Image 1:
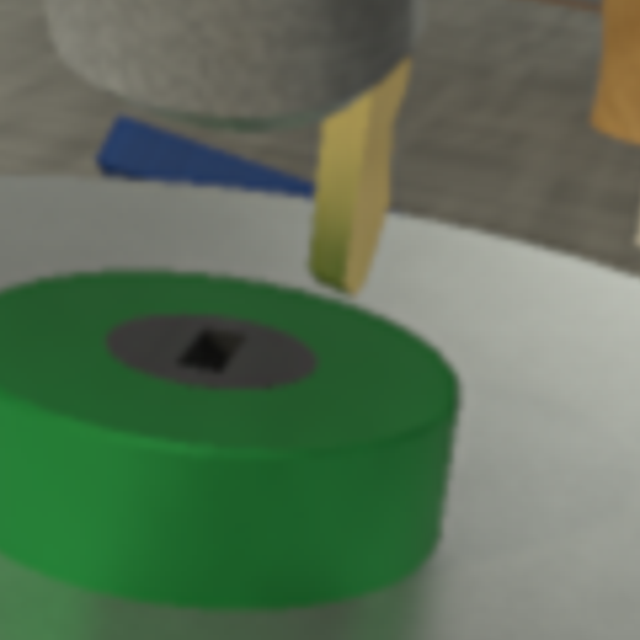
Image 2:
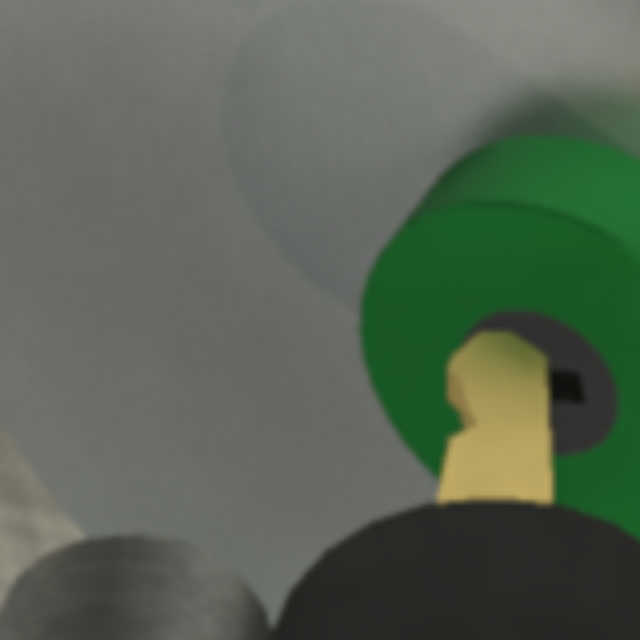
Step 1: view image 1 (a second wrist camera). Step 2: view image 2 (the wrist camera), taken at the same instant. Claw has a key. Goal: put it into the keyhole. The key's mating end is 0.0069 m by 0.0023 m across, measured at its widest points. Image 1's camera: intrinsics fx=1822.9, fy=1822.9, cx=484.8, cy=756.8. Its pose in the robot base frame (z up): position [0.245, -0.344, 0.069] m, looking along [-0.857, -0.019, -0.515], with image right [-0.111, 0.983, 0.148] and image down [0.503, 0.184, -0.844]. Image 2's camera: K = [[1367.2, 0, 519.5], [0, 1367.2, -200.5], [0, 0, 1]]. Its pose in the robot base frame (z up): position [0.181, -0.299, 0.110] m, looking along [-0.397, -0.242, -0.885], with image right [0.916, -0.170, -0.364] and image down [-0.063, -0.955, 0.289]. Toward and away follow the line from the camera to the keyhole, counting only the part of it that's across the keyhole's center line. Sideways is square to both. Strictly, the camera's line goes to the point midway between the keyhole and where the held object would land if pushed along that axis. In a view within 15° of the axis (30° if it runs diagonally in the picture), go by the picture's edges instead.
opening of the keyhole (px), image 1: [212, 350]
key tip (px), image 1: [343, 281]
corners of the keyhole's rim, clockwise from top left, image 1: [203, 327], [248, 335], [221, 374], [173, 365]
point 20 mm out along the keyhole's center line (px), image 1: [237, 5]
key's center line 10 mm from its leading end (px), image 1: [362, 140]
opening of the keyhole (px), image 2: [537, 383]
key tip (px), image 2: [495, 347]
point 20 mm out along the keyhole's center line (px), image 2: [426, 594]
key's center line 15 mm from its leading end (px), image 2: [493, 486]
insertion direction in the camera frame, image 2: [0.36, -0.29, 0.89]
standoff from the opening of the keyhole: 6 mm
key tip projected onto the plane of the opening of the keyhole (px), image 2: [524, 297]
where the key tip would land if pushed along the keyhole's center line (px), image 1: [332, 374]

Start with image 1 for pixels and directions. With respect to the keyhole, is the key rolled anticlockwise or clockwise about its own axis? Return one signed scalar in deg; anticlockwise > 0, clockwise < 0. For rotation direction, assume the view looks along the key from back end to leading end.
-10

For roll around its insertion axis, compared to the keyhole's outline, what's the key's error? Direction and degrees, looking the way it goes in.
Clockwise 10°

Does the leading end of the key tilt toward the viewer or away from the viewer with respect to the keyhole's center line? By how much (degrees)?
23° away

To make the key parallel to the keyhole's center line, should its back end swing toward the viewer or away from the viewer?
away

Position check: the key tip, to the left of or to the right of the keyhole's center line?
right

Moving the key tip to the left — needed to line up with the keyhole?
yes

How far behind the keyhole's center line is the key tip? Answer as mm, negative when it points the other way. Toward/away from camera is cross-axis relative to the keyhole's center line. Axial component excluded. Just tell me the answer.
-2

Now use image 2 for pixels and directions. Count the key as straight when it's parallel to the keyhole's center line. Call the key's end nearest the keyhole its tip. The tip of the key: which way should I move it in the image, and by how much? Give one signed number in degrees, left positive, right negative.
-16°

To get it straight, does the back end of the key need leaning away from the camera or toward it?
Away from the camera
